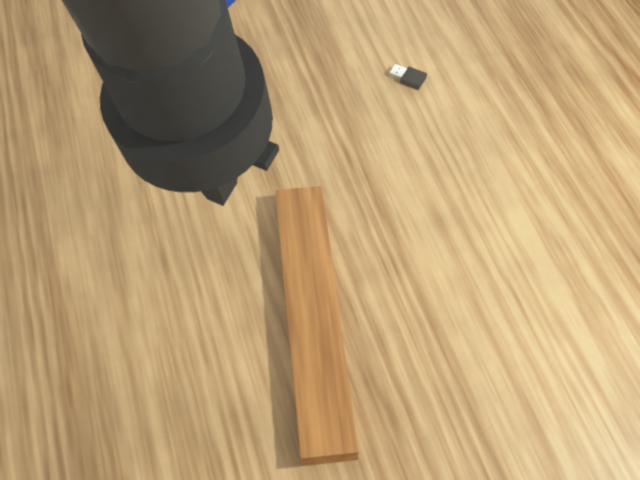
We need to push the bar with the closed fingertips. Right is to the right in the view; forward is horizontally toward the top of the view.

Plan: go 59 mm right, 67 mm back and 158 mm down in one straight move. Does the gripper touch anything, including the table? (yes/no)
yes
